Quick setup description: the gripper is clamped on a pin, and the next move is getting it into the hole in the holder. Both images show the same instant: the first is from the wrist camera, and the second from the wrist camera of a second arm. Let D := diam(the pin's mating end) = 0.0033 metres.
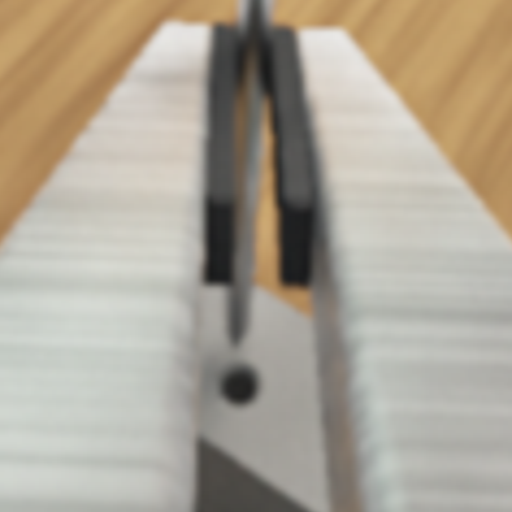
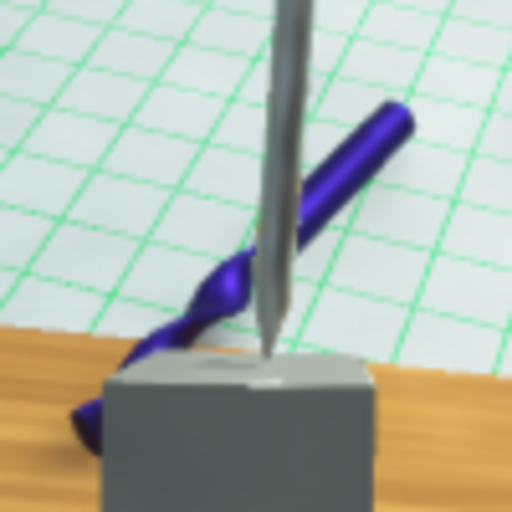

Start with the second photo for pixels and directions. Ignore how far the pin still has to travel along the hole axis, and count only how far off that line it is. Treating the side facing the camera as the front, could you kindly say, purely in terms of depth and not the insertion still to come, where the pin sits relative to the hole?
Behind it
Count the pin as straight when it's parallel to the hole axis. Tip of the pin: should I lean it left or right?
Right.
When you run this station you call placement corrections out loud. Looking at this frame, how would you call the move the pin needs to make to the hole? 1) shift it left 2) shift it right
1
